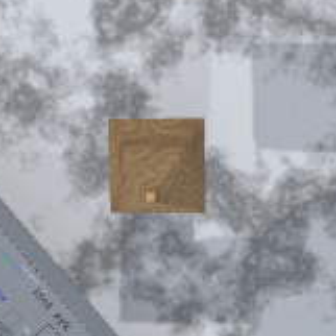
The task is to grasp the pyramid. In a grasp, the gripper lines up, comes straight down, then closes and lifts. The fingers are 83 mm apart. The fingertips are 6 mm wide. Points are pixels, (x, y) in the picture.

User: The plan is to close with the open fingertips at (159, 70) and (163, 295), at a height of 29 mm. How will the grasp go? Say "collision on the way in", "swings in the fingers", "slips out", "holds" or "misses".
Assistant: holds
